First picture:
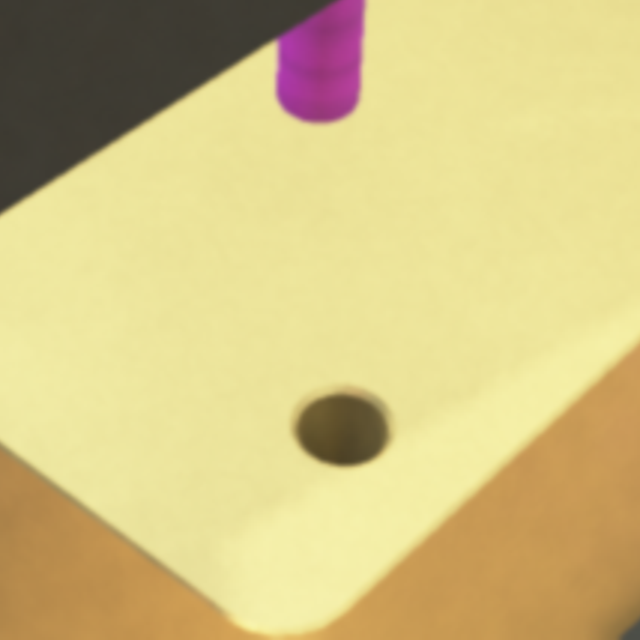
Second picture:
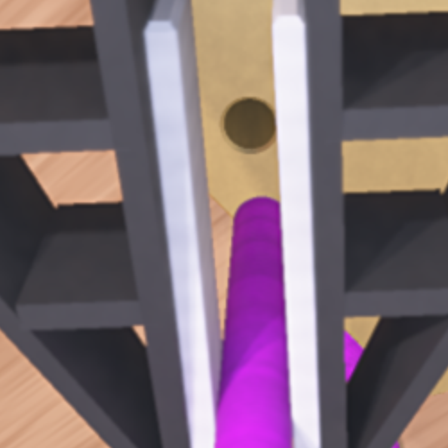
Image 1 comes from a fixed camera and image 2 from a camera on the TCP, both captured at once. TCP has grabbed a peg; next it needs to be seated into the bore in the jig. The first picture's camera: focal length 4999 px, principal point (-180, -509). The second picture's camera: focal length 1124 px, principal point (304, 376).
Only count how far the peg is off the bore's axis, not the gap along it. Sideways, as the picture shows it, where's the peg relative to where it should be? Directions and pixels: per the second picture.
Too far right
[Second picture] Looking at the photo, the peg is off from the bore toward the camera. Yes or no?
Yes
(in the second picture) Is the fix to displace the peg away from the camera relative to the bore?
Yes
